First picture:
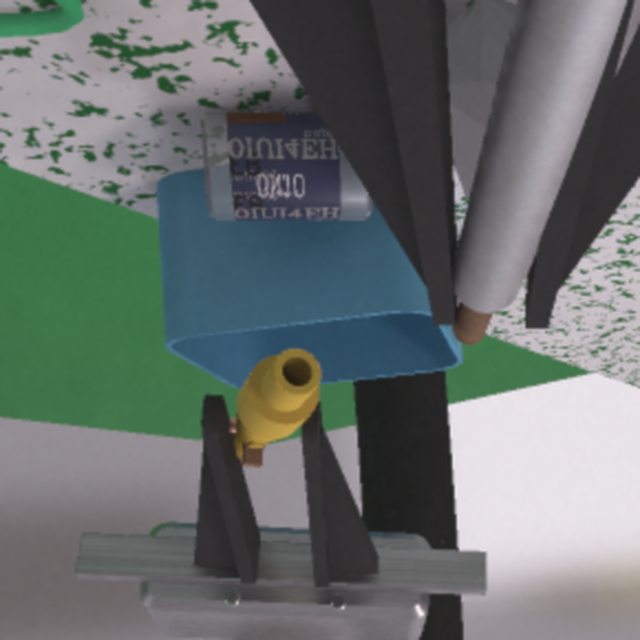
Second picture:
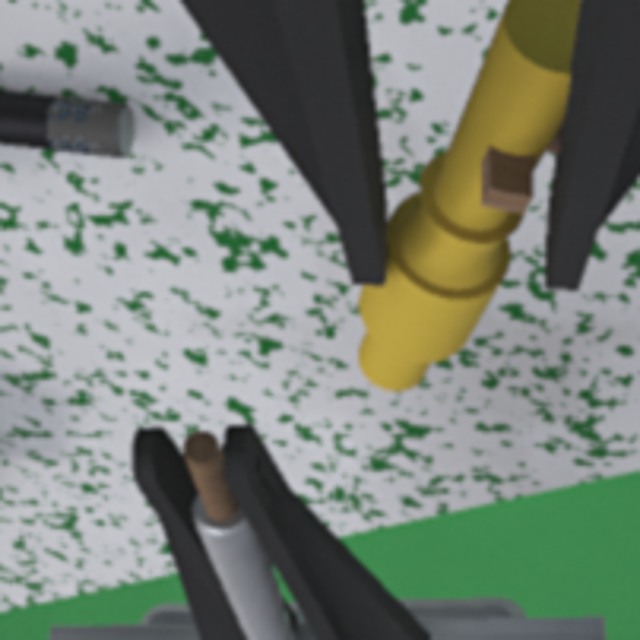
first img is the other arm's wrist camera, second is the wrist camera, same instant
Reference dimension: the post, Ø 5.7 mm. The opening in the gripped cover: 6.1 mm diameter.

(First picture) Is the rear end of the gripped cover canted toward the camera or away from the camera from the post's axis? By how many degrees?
toward, 1°
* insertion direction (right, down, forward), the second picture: [-0.01, 0.40, 0.91]
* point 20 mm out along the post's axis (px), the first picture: (457, 362)
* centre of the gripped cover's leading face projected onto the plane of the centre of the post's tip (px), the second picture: (398, 458)
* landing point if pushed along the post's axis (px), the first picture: (285, 322)
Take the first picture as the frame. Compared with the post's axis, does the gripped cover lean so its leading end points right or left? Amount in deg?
right, 15°
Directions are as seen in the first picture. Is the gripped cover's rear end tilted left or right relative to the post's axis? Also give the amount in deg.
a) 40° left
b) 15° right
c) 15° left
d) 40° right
c
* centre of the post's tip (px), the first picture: (469, 328)
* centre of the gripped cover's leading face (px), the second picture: (391, 360)
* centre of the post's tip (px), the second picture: (200, 446)
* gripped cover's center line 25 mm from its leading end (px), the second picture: (439, 263)
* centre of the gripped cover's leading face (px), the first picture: (297, 371)
